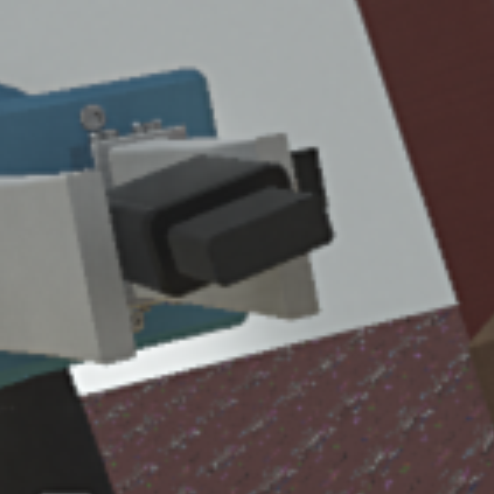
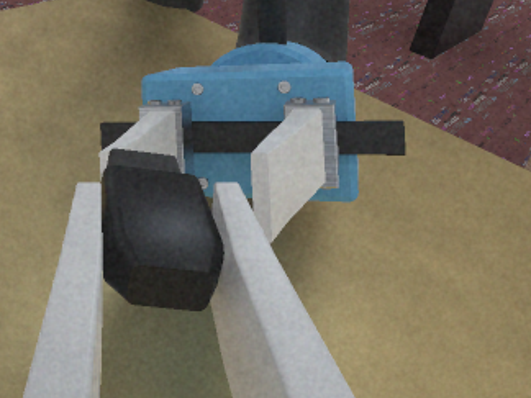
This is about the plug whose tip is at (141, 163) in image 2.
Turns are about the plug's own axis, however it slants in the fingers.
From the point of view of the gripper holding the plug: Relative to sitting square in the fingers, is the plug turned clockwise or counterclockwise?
Clockwise
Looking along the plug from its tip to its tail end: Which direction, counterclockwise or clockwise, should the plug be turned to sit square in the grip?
Clockwise
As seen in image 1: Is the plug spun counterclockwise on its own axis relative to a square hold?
Yes
